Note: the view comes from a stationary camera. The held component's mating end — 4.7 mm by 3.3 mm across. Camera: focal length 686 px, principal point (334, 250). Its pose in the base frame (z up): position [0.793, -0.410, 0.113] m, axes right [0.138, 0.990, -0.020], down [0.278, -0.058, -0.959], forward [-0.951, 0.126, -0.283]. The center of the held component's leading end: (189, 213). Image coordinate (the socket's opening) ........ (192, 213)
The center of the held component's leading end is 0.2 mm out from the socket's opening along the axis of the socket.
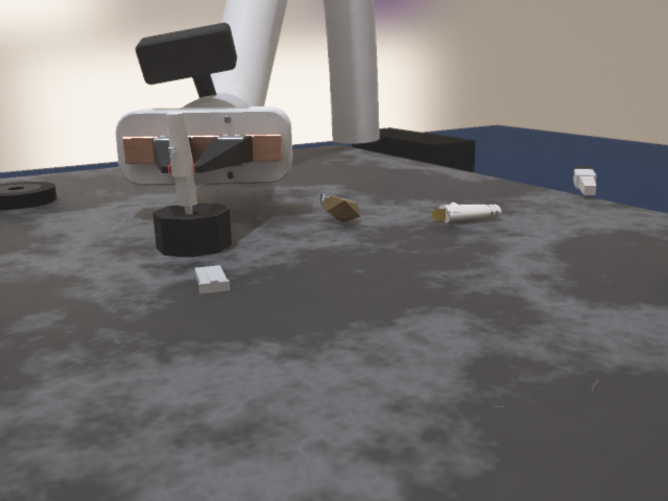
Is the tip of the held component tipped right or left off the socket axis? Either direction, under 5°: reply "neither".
neither

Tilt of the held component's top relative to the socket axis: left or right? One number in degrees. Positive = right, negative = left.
-3

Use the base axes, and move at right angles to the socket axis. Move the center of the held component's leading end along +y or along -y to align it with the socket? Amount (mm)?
2 mm +y

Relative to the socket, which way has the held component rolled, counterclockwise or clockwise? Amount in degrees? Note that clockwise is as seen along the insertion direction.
Can't tell exactly from this view: probably between 67° clockwise and 8° clockwise. I'd look again from closer, or from another side.

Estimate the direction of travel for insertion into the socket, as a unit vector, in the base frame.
[0.00, 0.00, -1.00]

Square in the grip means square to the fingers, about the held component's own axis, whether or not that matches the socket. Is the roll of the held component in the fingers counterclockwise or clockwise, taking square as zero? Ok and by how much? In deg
Can't tell exactly from this view: somewhere between 46° clockwise and 13° counterclockwise. A closer look or another angle would help.

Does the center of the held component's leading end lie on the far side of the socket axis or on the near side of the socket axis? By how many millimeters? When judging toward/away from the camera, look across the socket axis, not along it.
Unclear from this view: probably between 7 mm to the near side and 5 mm to the far side. I'd look again from closer, or from another side.

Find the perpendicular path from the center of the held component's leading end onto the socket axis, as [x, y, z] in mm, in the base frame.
[-1.3, 1.9, 0.0]

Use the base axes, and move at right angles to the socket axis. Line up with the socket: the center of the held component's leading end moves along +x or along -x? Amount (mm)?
Unclear from this view: probably between 6 mm -x and 5 mm +x. I'd look again from closer, or from another side.

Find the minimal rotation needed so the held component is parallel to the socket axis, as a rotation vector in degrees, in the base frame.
[-3, -2, 0]

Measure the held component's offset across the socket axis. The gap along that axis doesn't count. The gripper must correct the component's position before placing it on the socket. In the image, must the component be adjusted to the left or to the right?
To the right

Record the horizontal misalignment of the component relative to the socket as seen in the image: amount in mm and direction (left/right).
2 mm left

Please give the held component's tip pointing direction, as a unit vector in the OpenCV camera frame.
[0.07, 0.94, 0.33]

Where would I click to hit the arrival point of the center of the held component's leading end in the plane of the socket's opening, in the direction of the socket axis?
(189, 213)

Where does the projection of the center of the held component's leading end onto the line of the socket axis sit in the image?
(192, 212)

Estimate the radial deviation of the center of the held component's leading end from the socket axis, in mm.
2
